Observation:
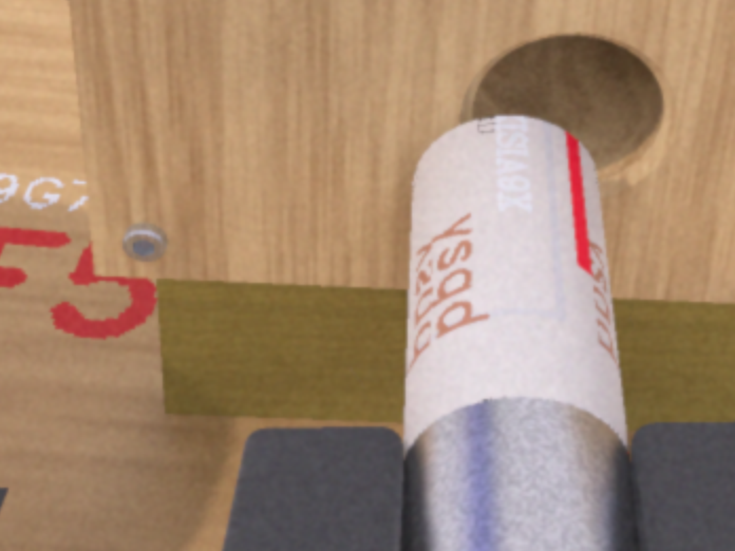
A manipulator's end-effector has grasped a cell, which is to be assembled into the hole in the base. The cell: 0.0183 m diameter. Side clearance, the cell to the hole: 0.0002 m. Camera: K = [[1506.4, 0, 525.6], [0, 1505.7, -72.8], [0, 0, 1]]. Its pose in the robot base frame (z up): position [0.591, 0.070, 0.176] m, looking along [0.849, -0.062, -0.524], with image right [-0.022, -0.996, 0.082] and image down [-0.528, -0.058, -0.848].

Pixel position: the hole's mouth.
(568, 120)
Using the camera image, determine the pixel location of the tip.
(505, 184)
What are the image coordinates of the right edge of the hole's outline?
(665, 116)
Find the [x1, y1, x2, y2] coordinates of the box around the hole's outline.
[472, 42, 665, 193]
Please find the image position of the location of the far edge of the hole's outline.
(570, 193)
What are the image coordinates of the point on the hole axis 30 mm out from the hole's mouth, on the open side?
(586, 359)
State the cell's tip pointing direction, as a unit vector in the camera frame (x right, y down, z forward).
[-0.04, -0.55, 0.84]
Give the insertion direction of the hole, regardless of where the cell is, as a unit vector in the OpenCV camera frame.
[-0.02, -0.53, 0.85]
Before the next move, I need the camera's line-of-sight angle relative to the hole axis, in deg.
39
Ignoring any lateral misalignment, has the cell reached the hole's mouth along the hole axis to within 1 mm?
yes
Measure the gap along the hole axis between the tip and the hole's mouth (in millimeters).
0.4
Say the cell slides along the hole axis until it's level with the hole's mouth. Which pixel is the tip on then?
(505, 181)
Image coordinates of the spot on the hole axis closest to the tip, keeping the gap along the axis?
(569, 123)
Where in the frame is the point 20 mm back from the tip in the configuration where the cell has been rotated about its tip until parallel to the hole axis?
(507, 336)
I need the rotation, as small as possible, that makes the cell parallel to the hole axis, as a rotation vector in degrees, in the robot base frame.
[0, 1, -1]
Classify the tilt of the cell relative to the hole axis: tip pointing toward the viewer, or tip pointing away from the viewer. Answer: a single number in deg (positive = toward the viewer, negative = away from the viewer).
+1
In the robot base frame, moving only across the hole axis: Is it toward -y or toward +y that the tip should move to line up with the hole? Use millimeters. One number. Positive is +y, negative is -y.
-5.6
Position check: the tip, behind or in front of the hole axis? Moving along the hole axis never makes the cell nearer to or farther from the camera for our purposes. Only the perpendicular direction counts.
behind
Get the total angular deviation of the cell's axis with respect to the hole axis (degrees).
2
